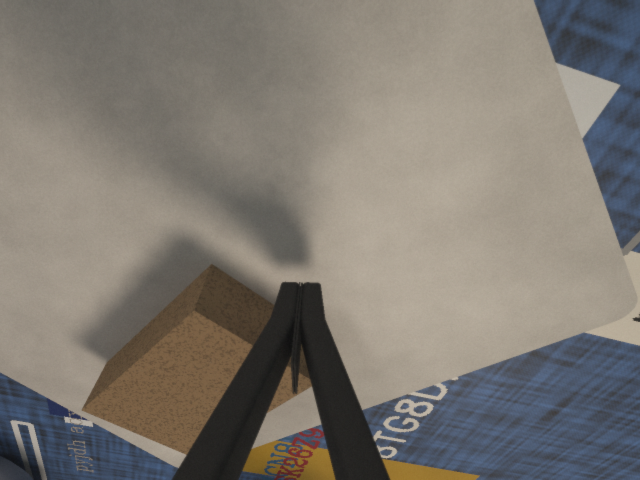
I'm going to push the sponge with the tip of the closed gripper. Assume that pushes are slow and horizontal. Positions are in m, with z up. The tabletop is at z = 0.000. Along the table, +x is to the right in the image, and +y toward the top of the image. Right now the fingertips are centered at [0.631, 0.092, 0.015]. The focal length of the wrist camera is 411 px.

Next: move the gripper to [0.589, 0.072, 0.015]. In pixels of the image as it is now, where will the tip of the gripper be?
[199, 329]

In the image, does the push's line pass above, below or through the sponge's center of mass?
Above it

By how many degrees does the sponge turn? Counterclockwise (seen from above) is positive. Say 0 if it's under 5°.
19
